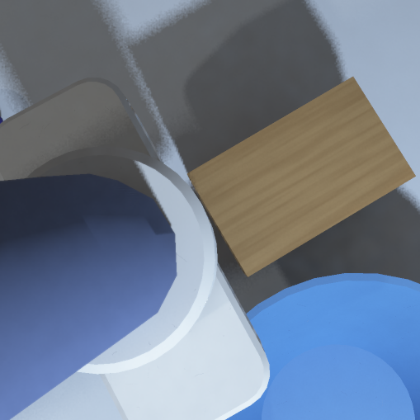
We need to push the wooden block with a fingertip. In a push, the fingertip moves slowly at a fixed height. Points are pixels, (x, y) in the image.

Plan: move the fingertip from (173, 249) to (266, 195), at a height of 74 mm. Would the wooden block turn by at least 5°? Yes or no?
No
